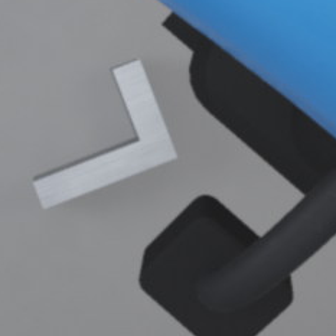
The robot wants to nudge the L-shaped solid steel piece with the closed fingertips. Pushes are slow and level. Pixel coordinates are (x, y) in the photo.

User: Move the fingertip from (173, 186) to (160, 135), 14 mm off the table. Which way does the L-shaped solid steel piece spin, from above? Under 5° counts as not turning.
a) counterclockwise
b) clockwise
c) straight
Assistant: a
